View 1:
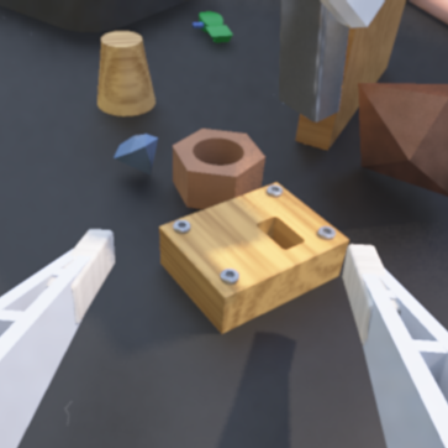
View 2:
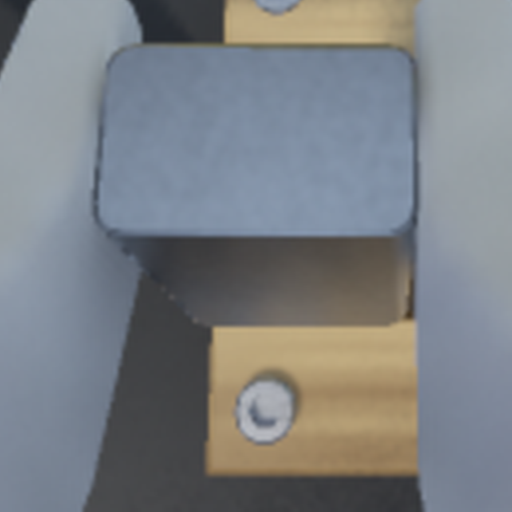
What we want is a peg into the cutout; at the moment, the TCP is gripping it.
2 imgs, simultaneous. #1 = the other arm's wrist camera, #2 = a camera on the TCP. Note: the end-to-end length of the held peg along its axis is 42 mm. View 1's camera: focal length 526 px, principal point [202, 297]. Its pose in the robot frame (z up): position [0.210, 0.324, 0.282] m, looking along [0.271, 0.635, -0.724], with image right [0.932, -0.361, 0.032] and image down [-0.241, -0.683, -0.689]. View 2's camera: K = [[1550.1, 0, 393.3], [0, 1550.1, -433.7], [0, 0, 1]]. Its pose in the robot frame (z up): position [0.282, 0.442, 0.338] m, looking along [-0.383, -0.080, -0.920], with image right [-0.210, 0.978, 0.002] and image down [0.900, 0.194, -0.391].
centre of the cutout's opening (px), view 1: [280, 232]
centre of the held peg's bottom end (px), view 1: [308, 105]
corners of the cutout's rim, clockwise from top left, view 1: [254, 224], [276, 215], [306, 241], [284, 251]
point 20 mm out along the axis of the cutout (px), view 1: [289, 181]
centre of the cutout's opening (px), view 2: [360, 267]
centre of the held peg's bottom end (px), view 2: [299, 257]
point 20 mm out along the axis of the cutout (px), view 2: [356, 273]
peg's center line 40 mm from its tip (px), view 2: [261, 146]
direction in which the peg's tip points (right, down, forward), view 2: [-0.01, 0.52, 0.86]
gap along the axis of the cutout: 46.1 mm
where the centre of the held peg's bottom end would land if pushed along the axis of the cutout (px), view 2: [324, 248]
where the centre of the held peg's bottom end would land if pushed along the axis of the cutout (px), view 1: [283, 240]
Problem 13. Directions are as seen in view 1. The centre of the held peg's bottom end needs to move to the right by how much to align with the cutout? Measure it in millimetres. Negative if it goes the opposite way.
-1.4
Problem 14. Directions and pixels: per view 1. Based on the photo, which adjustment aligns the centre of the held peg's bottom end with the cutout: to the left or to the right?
left
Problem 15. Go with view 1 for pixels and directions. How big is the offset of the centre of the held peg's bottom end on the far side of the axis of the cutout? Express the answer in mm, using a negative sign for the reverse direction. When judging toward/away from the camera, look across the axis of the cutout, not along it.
-3.7
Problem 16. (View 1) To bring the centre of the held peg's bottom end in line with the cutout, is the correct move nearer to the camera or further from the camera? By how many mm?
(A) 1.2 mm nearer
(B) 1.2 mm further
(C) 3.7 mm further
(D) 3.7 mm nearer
C
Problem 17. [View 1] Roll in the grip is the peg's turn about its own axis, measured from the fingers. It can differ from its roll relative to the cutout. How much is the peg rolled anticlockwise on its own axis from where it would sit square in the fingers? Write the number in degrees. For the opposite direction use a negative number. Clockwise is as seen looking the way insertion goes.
0.0
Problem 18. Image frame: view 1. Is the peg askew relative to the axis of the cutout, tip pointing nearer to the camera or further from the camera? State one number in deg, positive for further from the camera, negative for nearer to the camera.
+5.8
